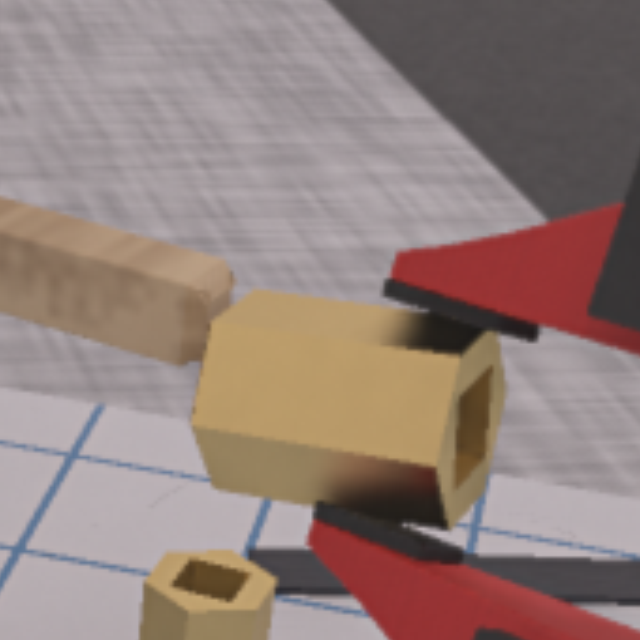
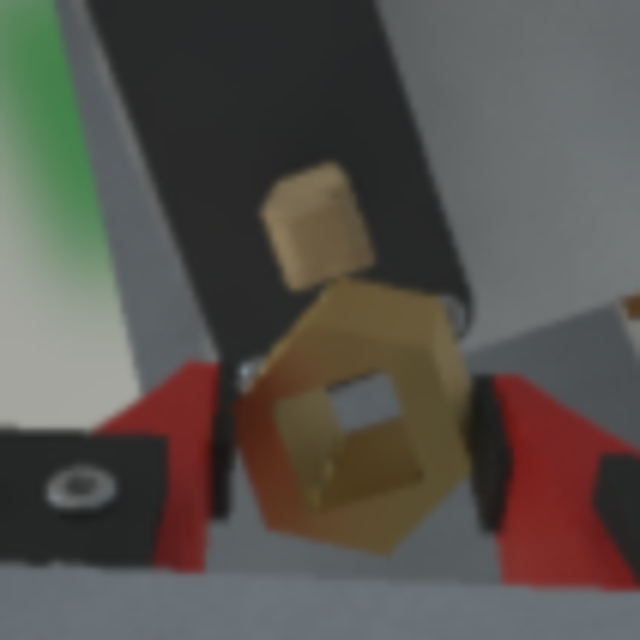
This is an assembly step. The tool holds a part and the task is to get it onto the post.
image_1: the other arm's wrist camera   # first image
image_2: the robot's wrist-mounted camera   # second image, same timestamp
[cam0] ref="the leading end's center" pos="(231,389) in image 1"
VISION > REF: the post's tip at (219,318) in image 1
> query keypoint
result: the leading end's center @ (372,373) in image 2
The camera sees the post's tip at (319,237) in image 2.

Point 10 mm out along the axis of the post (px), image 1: (302,342)
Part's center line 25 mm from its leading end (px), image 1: (464,426)
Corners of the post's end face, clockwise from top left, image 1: (206,294), (238,272), (230,340), (199,363)
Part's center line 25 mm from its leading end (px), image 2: (348,439)
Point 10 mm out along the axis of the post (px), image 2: (319,246)
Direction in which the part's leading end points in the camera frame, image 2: [0.15, -0.24, 0.96]
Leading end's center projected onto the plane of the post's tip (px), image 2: (368,358)
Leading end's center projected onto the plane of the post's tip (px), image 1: (159,367)
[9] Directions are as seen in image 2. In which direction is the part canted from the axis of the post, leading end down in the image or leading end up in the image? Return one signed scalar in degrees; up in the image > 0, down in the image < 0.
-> 1.6
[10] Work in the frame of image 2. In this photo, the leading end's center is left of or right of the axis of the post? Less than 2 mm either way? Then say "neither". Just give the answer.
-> Right
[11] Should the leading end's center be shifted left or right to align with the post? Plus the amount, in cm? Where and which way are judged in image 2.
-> Left, 0.54 cm
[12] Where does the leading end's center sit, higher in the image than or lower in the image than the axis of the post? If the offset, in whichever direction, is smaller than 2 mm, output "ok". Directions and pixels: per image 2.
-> Lower
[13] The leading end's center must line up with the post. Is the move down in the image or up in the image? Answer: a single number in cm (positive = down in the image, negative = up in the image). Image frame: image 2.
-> -1.28
